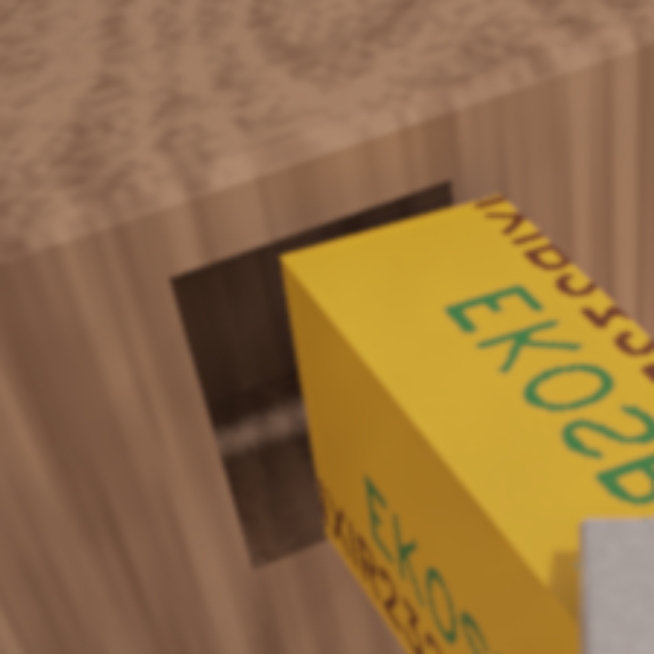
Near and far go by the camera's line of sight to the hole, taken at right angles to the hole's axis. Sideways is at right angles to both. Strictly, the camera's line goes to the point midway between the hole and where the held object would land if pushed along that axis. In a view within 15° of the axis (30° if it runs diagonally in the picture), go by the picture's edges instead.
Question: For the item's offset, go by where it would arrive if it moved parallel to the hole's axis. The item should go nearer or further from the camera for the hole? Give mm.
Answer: Further, 1.3 mm.
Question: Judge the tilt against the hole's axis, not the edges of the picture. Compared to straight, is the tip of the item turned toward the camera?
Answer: No
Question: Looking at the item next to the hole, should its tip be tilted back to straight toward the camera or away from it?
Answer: Its tip should be tilted back toward the camera.
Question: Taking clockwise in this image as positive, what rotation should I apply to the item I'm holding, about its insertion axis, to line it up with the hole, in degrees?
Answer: -4°
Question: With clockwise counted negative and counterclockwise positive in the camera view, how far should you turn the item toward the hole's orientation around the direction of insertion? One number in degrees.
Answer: +4°
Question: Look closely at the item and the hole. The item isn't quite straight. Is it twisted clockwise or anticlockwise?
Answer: clockwise
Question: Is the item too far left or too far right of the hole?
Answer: right
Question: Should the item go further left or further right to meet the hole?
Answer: left
